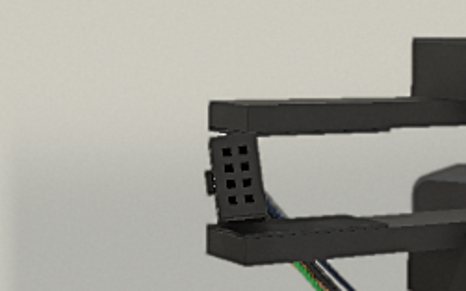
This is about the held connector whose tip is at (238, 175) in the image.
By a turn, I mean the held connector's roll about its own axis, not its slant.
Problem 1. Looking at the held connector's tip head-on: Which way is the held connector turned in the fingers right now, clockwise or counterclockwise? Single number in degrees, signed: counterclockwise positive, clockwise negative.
+8.3
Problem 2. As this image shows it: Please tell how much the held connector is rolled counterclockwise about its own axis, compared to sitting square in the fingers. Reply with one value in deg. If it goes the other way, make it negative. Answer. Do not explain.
+8.3
